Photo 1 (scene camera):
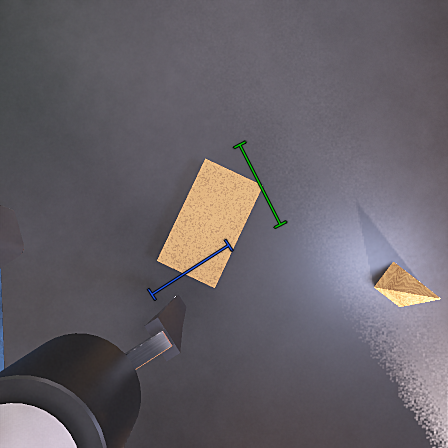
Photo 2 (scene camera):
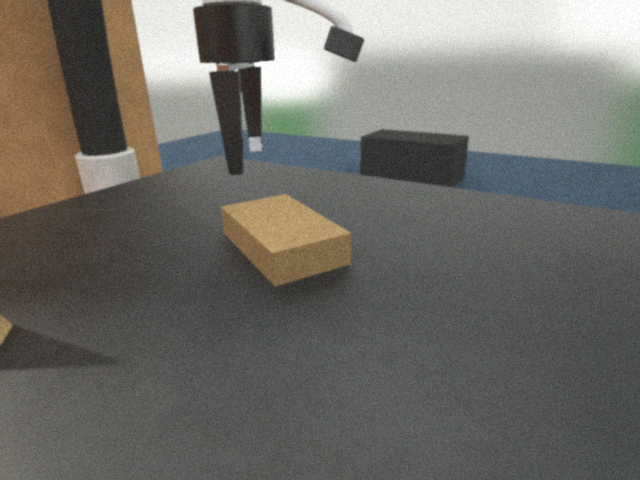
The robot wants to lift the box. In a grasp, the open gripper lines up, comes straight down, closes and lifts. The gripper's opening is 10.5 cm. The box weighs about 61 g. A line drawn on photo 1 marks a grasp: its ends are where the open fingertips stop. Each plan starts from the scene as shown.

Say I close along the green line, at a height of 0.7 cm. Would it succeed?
No.

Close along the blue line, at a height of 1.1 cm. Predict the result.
A finger hits the box on the way in.
